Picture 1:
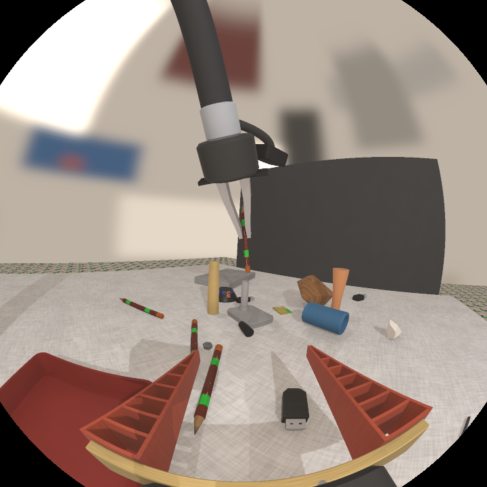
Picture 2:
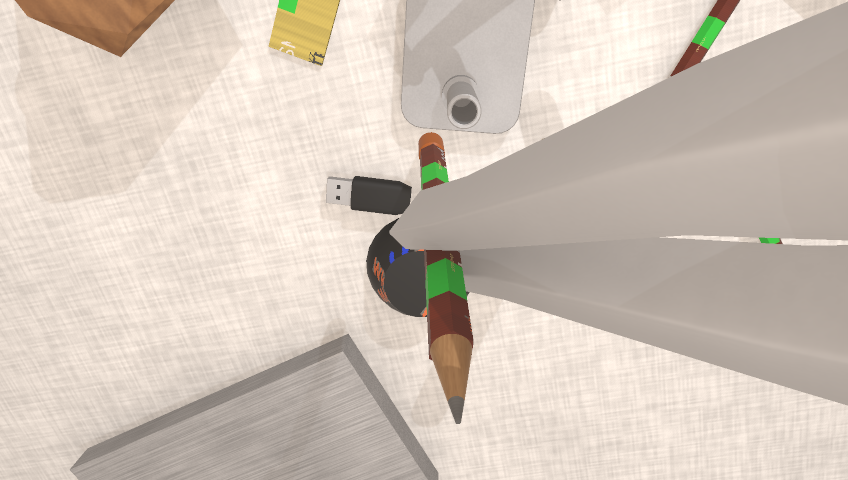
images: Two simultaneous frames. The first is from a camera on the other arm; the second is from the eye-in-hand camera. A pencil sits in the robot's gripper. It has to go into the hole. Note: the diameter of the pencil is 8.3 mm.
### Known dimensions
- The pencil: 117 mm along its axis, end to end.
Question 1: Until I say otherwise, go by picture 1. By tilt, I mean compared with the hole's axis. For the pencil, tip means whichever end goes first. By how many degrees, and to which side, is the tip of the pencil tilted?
8° to the right
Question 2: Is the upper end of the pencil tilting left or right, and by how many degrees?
Left, 8 degrees
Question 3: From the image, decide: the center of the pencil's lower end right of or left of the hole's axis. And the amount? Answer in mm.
3.0 mm right
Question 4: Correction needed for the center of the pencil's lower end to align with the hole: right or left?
left
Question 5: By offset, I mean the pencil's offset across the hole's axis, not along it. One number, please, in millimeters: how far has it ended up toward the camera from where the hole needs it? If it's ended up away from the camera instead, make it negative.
-13.8 mm
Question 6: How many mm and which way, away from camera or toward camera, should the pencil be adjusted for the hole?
13.8 mm toward the camera.
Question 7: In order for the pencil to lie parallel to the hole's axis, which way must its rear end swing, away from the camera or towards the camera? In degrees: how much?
4° towards
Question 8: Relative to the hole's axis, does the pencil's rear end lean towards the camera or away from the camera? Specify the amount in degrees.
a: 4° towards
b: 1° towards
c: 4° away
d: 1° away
c
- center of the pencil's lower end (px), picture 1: (247, 272)
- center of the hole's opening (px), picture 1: (245, 281)
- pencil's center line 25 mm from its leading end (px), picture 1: (246, 257)
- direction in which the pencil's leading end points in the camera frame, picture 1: [0.08, 1.00, -0.04]
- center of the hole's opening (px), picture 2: (464, 111)
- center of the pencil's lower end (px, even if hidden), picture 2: (430, 143)
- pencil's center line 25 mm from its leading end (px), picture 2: (433, 172)
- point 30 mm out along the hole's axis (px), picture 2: (467, 127)
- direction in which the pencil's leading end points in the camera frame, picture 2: [-0.02, -0.50, 0.87]
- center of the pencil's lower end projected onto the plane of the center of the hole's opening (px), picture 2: (431, 136)
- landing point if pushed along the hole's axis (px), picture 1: (247, 279)
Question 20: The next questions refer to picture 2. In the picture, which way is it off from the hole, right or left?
left
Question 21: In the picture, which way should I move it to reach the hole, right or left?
right
